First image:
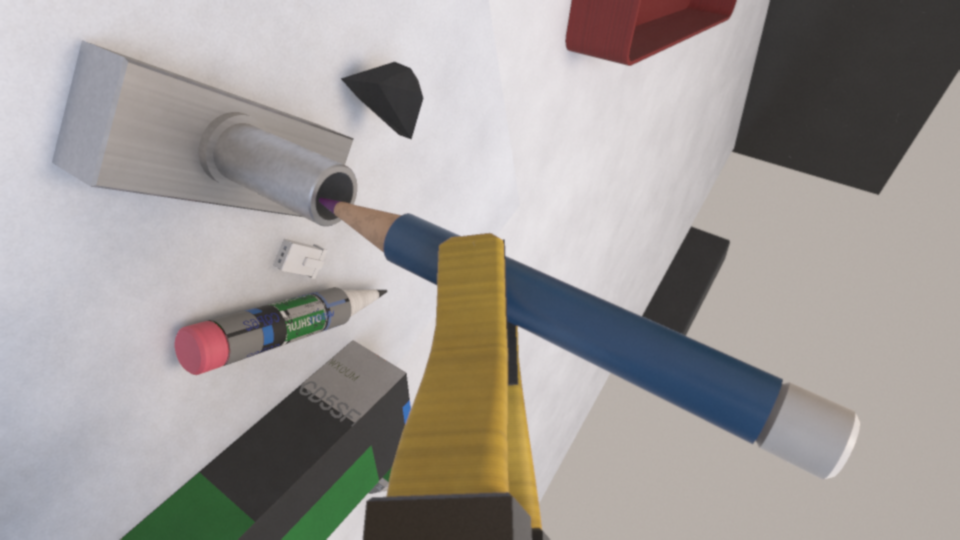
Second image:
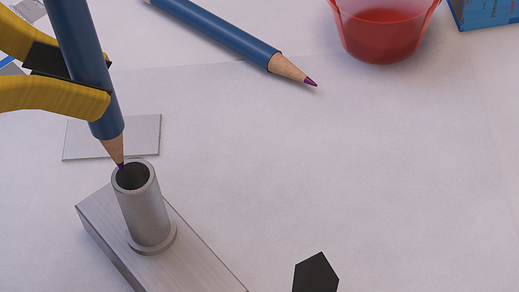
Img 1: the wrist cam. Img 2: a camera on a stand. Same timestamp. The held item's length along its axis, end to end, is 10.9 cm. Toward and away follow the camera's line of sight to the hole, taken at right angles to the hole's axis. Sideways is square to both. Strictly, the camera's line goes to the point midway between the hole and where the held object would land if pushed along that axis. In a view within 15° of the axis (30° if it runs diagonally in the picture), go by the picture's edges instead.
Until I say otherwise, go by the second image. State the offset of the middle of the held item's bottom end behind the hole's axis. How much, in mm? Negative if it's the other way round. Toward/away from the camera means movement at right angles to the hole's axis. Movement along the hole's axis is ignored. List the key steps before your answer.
The second image: leading end at (122, 170), hole at (132, 175)
The first image: leading end at (320, 199), hole at (335, 196)
Let g be the gap along the axis, d the offset away from the second image's camera, and s the offset to the right in the second image
s ≈ -2.7 mm
In the second image it looks 3.0 mm out along the axis: 0.6 g + 0.8 d + 0.01 s = 3.0
In the first image it looks -2.6 mm out along the axis: 0.75 g - 0.65 d + 0.1 s = -2.6
Solving: g = 0.1 mm, d = 3.7 mm
Answer: 3.7

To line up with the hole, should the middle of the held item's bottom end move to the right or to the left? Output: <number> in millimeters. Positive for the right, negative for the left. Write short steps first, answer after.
Leading end at (122, 170), hole at (132, 175)
Gap along the axis ≈ 0.2 mm
Pushed straight in, it lands at (122, 170)
Its miss has a component of 8.0 px to the left
Scale that way ≈ 2.95 px/mm
Offset = 8.0 / 2.95 = 2.7 mm
Answer: 2.7

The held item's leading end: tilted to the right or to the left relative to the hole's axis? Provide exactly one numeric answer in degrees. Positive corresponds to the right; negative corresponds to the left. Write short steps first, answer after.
Leading end at (122, 170)
50 mm back along its center line: (89, 72)
If it were straight, that would be at (88, 72)
The difference has a component of 0.7 px to the right
At about 3.41 px/mm, that's 0.7 / 3.41 = 0.2 mm
Its rear end leans asin(0.2 / 50) = 0° that way
Answer: 0

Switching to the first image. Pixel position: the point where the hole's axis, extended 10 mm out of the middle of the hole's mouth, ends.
(366, 211)

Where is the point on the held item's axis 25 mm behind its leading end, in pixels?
(404, 239)

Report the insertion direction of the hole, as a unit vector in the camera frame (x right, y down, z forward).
[-0.82, -0.39, 0.43]

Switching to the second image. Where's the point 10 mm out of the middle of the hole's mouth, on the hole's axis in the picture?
(126, 158)

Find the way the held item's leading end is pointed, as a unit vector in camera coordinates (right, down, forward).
[0.07, 0.60, 0.80]

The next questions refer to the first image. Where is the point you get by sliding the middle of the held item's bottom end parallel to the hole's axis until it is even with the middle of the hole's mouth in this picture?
(320, 199)

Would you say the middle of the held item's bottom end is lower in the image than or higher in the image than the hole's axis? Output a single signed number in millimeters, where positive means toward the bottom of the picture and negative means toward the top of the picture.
2.1
